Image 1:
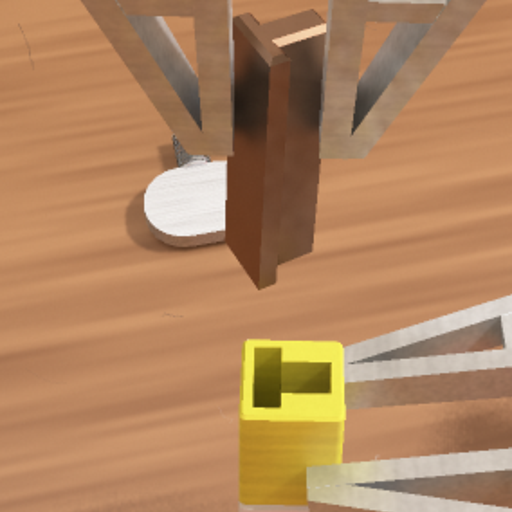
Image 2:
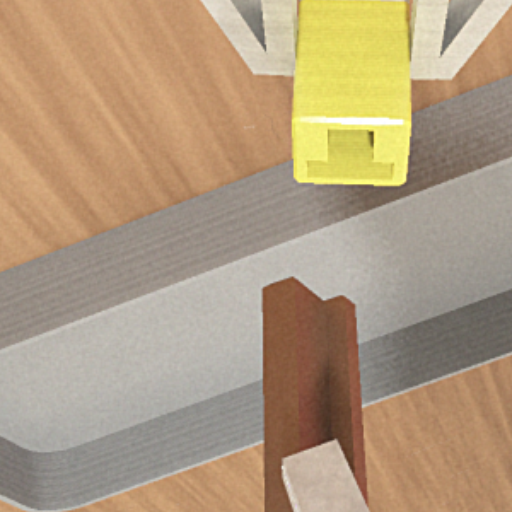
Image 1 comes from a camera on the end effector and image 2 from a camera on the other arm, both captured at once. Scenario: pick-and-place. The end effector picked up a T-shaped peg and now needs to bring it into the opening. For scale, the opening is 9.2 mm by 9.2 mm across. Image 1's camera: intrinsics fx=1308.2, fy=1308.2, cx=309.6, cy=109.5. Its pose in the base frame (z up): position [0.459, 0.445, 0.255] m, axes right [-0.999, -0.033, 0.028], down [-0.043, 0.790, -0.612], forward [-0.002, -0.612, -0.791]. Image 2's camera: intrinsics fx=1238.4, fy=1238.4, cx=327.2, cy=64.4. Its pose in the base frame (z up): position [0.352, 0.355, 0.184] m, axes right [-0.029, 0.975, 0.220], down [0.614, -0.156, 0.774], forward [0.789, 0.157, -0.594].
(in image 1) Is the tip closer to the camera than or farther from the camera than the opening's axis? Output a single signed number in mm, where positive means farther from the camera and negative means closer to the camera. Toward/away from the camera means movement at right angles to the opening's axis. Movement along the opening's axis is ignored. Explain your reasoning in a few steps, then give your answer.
Image 1: tip at [273, 256], opening at [292, 377]
Image 2: tip at [299, 294], opening at [350, 154]
Let g be the gap along the axis, d the offset away from image 1's camera, and s the offset to the right in image 1
s ≈ -2.7 mm
In image 1 it looks 13.2 mm out along the axis: 0.65 g + 0.76 d + 0.01 s = 13.2
In image 2 it looks -4.6 mm across the axis (right is positive): -1.0 d + 0.01 s = -4.6
Solving: g = 15.0 mm, d = 4.6 mm
Final answer: 4.6
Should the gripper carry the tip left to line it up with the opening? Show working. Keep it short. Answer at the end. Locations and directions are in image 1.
Tip at [273, 256], opening at [292, 377]
Gap along the axis ≈ 14.9 mm
Pushed straight in, it lands at [270, 346]
Its miss has a component of 22.7 px left
Scale that way ≈ 8.49 px/mm
Offset = 22.7 / 8.49 = 2.7 mm
Final answer: No
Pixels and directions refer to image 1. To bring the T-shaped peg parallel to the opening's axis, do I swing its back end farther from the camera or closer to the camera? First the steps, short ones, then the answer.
Tip at [273, 256]
30 mm back along its center line: [285, 50]
If it were straight, that would be at [278, 35]
The difference has a component of 13.3 px closer to the camera
At about 5.85 px/mm, that's 13.3 / 5.85 = 2.3 mm
Its back end leans asin(2.3 / 30) = 4° that way, so its tip points farther from the camera
Final answer: Farther
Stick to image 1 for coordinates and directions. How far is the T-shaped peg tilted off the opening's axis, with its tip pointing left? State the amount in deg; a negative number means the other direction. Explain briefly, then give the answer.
Tip at [273, 256]
30 mm back along its center line: [285, 50]
If it were straight, that would be at [278, 35]
The difference has a component of 7.7 px right
At about 10.25 px/mm, that's 7.7 / 10.25 = 0.8 mm
Its back end leans asin(0.8 / 30) = 2° that way, so its tip points left
Final answer: 2
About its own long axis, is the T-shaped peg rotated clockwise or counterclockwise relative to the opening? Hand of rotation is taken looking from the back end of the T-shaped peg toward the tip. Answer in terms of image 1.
Counterclockwise
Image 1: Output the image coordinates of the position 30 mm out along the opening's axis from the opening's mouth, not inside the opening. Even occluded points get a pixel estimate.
[300, 182]
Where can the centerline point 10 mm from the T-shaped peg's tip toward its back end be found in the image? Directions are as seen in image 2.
[302, 389]
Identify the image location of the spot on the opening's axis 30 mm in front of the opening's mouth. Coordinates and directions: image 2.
[343, 434]
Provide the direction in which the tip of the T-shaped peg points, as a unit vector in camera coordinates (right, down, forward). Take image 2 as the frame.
[-0.04, -0.77, 0.63]
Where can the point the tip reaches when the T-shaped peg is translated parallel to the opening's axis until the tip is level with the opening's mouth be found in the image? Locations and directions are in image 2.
[306, 167]
